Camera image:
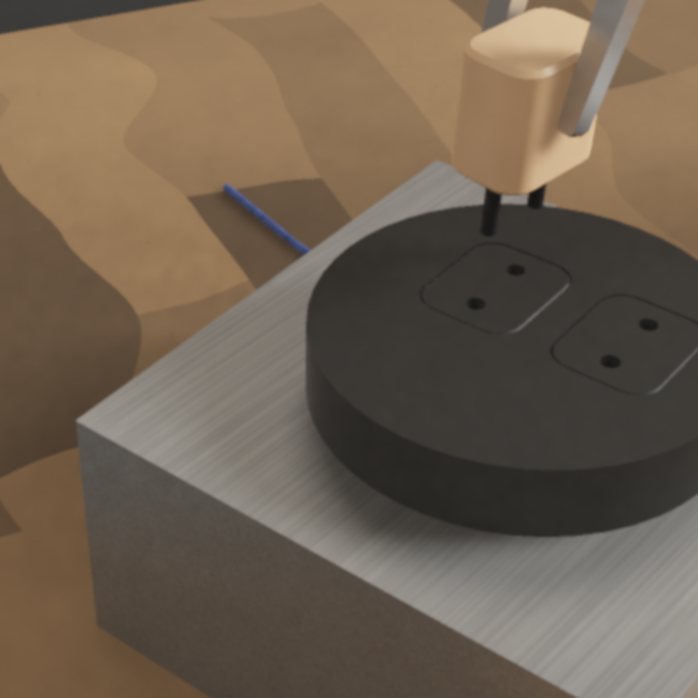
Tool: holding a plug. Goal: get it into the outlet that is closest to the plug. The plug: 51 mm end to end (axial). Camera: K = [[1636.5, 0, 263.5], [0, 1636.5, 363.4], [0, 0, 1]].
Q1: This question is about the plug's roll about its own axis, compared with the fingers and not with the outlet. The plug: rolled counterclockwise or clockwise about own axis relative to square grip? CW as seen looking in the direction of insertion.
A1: counterclockwise
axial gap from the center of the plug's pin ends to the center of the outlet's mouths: 13.9 mm

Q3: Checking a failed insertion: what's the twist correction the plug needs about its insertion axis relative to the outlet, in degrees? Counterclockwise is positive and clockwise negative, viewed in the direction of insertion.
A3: 6.7°

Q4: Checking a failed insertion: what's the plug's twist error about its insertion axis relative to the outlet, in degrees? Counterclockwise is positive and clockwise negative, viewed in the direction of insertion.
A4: -6.7°

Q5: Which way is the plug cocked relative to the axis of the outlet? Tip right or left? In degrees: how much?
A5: 2.1° left
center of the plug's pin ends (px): [511, 219]
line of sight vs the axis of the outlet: 55.1°
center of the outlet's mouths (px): [495, 286]

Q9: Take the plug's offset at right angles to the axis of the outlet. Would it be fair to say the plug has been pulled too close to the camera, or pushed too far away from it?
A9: pushed
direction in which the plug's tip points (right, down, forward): [-0.03, 0.79, 0.62]
